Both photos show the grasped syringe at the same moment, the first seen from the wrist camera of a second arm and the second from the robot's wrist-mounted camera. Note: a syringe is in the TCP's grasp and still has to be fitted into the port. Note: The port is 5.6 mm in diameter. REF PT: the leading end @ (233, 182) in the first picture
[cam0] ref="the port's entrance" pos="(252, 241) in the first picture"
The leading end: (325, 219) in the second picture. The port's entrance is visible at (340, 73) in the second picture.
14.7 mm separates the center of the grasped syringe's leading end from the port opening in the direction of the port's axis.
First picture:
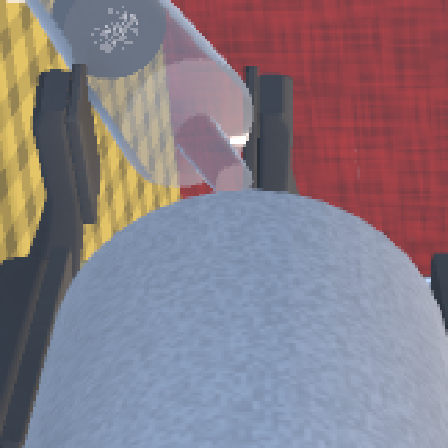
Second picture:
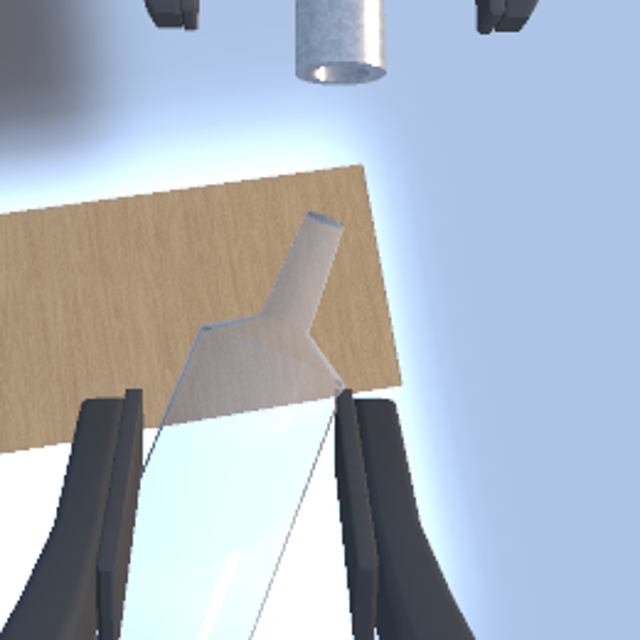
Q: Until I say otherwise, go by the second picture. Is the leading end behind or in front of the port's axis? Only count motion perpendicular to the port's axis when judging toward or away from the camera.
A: in front

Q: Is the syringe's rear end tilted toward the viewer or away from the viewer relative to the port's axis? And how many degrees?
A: 3° toward

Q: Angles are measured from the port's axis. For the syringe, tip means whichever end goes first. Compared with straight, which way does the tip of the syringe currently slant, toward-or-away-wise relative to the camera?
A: Away from the camera

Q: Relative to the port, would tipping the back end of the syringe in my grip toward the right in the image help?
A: Yes
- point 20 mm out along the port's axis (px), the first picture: (254, 129)
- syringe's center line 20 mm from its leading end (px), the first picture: (167, 96)
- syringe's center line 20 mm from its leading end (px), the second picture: (243, 431)
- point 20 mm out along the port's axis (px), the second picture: (343, 281)
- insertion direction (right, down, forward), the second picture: [0.00, -0.96, 0.29]
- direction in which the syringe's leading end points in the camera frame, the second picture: [0.37, -0.88, 0.30]
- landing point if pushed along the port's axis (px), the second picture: (324, 65)
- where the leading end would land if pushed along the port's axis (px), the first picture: (229, 271)

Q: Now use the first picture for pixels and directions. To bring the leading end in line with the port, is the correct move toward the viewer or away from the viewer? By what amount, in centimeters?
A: 0.28 cm toward

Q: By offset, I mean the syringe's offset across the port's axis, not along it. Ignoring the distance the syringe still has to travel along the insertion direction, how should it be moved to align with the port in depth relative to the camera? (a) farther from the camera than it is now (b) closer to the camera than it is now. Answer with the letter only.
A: b
